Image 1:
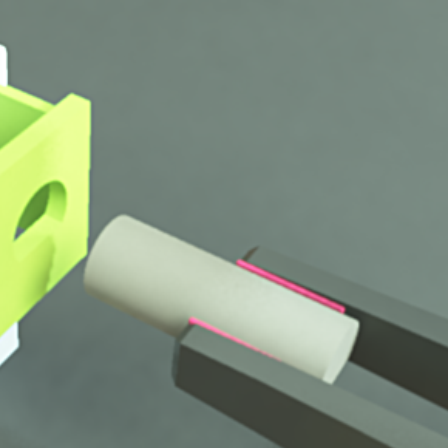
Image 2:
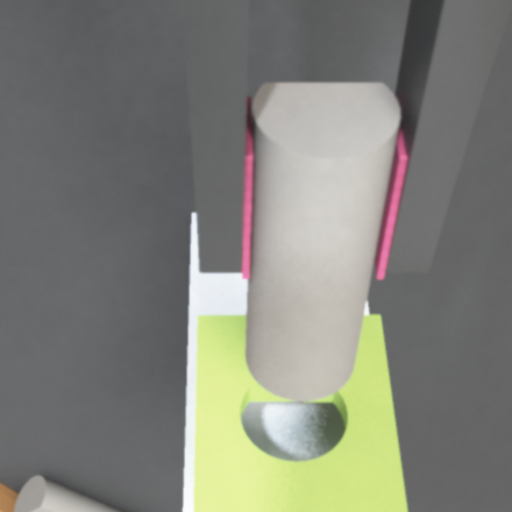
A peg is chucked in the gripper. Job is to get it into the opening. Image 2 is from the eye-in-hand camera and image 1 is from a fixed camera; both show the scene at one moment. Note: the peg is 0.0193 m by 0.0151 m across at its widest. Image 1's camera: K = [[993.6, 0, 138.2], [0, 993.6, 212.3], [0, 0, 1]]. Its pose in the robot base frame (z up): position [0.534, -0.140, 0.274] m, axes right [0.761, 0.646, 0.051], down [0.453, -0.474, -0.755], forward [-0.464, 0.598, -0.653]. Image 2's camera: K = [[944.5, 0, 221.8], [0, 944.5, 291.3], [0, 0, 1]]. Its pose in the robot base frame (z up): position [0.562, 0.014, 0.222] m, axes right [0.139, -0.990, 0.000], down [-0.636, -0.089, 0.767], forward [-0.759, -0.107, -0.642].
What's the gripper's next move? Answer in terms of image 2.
It's lined up and straight, so guide it straight in.
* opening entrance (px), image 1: [41, 222]
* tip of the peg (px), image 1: [108, 255]
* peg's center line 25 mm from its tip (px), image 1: [207, 303]
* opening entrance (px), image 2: [293, 414]
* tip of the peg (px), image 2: [300, 355]
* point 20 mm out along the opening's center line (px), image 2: [300, 351]
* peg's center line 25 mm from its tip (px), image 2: [310, 260]
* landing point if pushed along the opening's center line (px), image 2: [293, 412]
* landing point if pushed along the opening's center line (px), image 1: [41, 223]

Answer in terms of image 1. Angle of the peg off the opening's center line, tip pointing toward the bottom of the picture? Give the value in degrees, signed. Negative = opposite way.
0

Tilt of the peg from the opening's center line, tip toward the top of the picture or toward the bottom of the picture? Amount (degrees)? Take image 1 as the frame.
0°
